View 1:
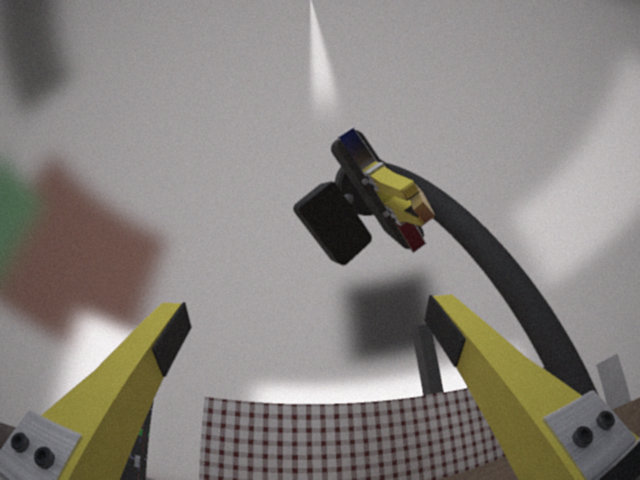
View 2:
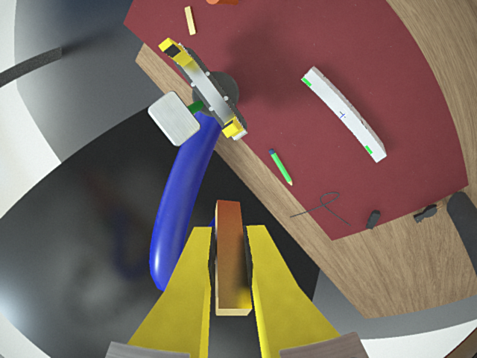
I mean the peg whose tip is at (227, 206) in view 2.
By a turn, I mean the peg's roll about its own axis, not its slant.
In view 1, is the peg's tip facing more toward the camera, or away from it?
Toward

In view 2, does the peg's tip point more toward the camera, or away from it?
Away

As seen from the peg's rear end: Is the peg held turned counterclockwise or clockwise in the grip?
Clockwise
